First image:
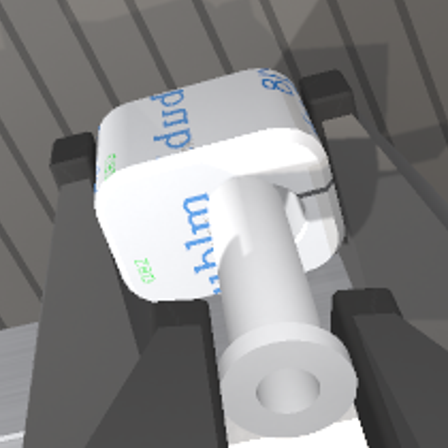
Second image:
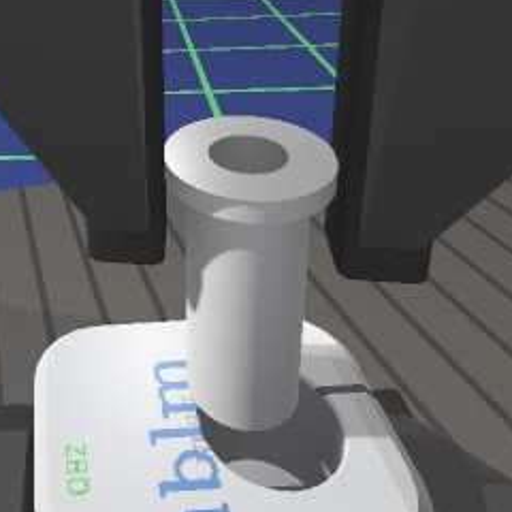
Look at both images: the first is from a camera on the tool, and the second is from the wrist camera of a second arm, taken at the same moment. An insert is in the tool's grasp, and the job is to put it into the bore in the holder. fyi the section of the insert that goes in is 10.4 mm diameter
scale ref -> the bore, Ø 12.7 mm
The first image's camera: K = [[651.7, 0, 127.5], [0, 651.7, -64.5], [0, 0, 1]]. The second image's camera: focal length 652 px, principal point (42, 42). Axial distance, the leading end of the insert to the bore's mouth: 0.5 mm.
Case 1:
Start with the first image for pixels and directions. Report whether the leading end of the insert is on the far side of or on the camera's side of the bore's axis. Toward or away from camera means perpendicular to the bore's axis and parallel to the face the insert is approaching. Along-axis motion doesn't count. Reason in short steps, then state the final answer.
The first image: leading end at (244, 207), bore at (261, 222)
The second image: leading end at (241, 383), bore at (270, 420)
Let g be the gap along the axis, d the offset away from the first image's camera, and s the offset to the right in the first image
s ≈ -1.7 mm
In the first image it looks -2.3 mm out along the axis: 0.71 g + 0.7 d + 0.01 s = -2.3
In the second image it looks 2.5 mm out along the axis: 0.64 g - 0.72 d + 0.27 s = 2.5
Solving: g = 0.4 mm, d = -3.7 mm
So: camera's side

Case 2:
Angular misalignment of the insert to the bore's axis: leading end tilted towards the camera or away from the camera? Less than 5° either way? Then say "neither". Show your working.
Leading end at (244, 207)
20 mm back along its center line: (276, 340)
If it were straight, that would be at (279, 342)
The difference has a component of 2.5 px towards the camera
At about 6.54 px/mm, that's 2.5 / 6.54 = 0.4 mm
Its back end leans asin(0.4 / 20) = 1° that way, so its leading end points away from the camera
So: neither

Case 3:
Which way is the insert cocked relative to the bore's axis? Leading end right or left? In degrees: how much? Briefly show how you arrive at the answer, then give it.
Leading end at (244, 207)
20 mm back along its center line: (276, 340)
If it were straight, that would be at (279, 342)
The difference has a component of 2.4 px left
At about 9.16 px/mm, that's 2.4 / 9.16 = 0.3 mm
Its back end leans asin(0.3 / 20) = 1° that way, so its leading end points right
So: right, 1°
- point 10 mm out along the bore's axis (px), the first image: (278, 282)
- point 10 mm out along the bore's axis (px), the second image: (276, 337)
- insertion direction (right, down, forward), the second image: [0.07, 0.93, 0.36]
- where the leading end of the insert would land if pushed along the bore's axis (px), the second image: (241, 387)
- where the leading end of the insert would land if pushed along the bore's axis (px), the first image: (244, 204)

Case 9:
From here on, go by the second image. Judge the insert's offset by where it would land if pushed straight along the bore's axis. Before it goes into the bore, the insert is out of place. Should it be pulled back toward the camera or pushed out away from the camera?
Pulled back

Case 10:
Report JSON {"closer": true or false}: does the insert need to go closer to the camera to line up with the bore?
{"closer": true}
